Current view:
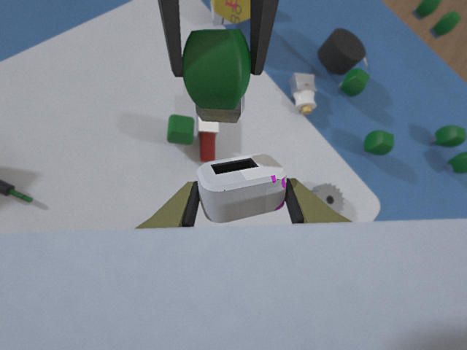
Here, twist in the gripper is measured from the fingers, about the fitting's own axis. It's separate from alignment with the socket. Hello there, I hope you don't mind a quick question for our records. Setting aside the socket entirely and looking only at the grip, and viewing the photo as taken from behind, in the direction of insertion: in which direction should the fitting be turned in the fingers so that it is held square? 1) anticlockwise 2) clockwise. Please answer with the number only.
1
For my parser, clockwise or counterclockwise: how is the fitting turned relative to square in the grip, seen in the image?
clockwise
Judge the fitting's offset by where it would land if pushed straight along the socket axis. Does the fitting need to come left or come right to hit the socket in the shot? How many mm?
Right, 4.2 mm
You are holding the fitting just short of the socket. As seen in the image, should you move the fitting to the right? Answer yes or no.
Yes
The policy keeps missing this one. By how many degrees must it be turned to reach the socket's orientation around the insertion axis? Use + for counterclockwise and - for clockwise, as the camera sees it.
31°
